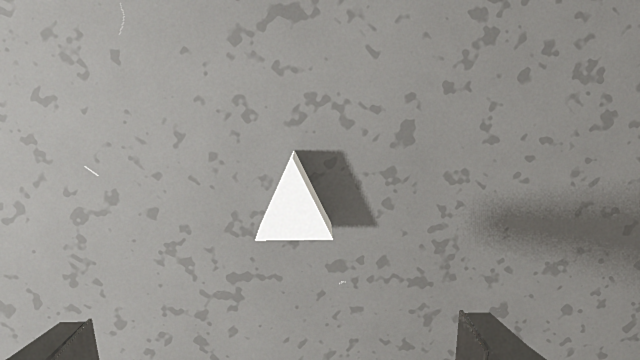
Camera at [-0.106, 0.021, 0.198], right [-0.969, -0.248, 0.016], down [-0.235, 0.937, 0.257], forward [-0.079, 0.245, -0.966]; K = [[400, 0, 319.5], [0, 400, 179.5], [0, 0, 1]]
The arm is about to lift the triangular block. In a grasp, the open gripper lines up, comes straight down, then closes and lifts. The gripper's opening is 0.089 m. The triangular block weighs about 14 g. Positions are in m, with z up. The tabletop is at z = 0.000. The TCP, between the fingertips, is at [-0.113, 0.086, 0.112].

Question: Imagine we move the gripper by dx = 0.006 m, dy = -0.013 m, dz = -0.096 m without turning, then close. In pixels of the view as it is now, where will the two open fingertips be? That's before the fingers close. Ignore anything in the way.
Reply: [193, 186] and [383, 182]

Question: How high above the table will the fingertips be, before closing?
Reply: 0.016 m

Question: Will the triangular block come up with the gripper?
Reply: Yes

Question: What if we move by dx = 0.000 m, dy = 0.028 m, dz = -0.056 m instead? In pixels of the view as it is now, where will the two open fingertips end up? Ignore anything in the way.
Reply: [163, 312] and [385, 307]

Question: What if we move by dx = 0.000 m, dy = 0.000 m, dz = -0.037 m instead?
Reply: [154, 273] and [418, 268]
